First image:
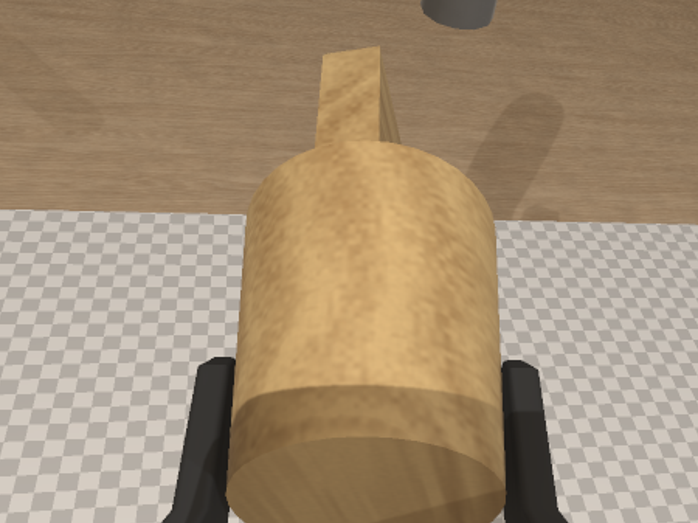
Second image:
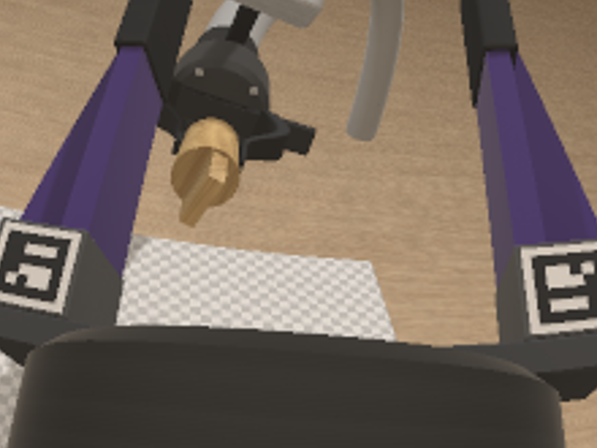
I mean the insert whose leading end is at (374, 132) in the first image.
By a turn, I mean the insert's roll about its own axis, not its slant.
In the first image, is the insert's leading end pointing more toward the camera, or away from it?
away

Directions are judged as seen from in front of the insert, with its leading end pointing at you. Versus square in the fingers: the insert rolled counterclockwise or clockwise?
clockwise

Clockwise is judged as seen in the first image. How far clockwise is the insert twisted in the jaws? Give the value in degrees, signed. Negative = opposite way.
-12
